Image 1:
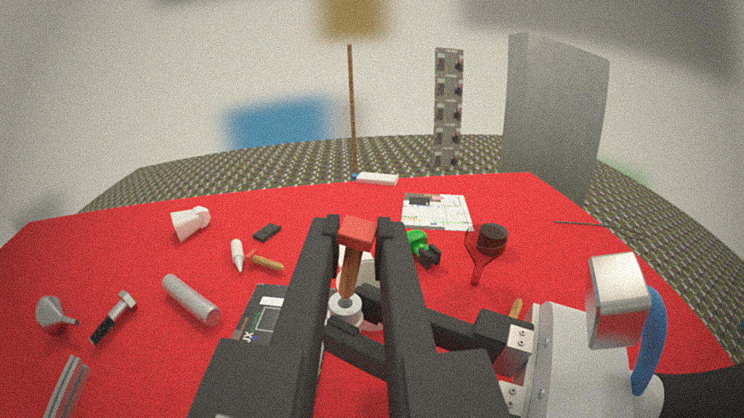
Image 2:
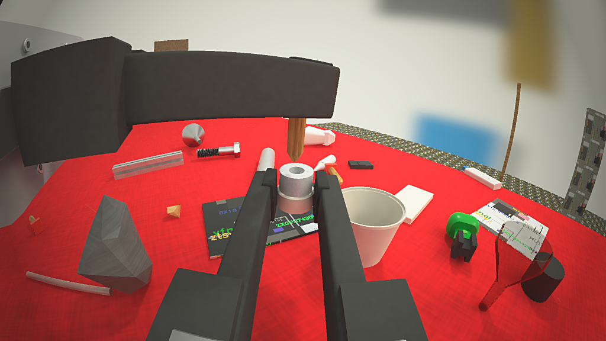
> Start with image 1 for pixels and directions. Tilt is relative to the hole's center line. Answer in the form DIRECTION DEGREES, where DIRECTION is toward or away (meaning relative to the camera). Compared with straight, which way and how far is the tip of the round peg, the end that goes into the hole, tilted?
away 3

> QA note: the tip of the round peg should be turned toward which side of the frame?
Right

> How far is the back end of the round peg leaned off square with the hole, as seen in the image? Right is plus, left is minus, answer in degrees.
7°

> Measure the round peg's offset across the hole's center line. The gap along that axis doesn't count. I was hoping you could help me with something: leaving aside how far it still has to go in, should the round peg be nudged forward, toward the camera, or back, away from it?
back
